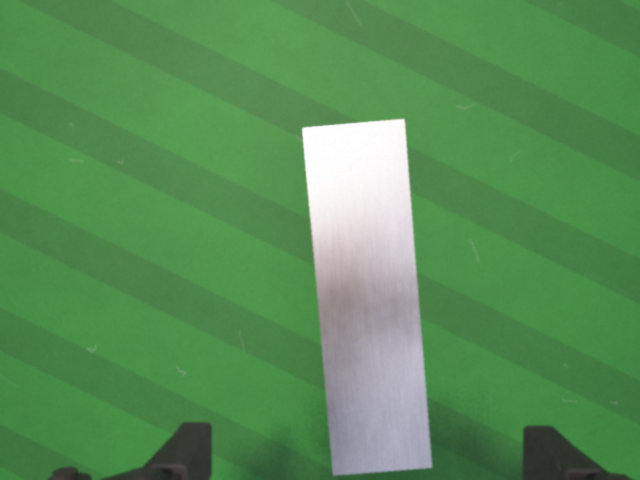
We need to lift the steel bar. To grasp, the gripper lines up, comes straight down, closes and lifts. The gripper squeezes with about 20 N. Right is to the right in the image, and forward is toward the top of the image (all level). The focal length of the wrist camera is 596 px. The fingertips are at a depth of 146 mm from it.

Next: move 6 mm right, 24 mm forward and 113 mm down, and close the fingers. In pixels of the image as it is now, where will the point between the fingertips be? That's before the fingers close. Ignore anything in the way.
(364, 294)

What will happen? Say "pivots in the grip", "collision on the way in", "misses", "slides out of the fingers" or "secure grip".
secure grip
